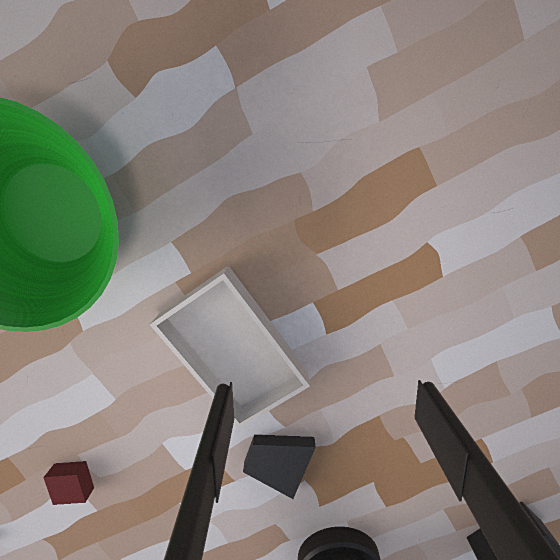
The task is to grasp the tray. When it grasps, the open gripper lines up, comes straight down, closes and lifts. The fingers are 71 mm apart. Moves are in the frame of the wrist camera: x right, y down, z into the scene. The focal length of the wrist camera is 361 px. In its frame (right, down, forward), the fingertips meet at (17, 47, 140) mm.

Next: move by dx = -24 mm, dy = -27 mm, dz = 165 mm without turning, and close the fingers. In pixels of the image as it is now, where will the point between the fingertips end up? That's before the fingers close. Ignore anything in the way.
(272, 303)

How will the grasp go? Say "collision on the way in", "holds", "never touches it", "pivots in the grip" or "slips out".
holds

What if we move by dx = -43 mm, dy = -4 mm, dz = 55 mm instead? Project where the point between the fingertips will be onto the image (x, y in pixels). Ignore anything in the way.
(232, 357)

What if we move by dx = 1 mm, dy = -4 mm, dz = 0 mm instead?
(326, 389)
